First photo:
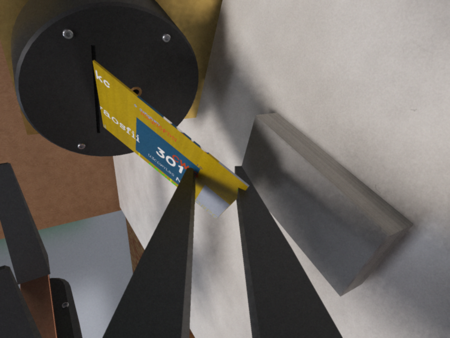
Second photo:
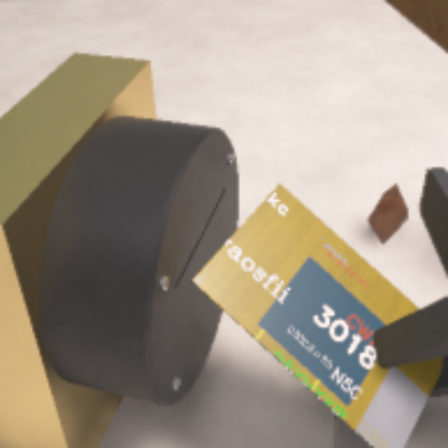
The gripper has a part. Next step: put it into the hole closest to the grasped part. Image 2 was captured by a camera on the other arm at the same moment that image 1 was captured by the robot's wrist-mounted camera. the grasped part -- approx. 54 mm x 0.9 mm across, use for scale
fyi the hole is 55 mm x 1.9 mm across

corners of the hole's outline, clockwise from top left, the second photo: (224,187), (225,191), (175,290), (175,285)

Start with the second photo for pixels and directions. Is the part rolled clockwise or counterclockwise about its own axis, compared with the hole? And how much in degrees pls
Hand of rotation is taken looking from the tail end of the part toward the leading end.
12° counterclockwise
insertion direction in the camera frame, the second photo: [-0.96, -0.14, 0.25]
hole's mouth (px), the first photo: (96,94)
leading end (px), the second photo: (238,228)
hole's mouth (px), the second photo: (202,234)
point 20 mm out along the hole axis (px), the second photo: (258,243)
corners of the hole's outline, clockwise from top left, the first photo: (91,46), (95,46), (100,132), (96,132)

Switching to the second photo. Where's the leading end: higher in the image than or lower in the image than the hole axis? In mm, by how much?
4 mm higher

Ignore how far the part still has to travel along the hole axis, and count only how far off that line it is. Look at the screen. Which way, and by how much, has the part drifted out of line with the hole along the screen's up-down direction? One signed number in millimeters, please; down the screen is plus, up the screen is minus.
-4 mm
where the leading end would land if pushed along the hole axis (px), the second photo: (207,223)
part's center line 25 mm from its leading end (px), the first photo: (136,128)
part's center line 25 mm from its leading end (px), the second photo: (292,277)
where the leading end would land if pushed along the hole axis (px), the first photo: (94,85)

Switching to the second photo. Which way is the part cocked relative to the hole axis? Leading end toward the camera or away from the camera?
toward

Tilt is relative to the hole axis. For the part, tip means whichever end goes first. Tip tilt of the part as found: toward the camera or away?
As found, the tip is tilted 13° toward the camera.

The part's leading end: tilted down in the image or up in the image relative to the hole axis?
up

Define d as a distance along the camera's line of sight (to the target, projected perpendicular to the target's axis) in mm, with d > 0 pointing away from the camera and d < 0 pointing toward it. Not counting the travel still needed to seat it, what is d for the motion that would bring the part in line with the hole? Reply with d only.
-4
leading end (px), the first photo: (99,98)
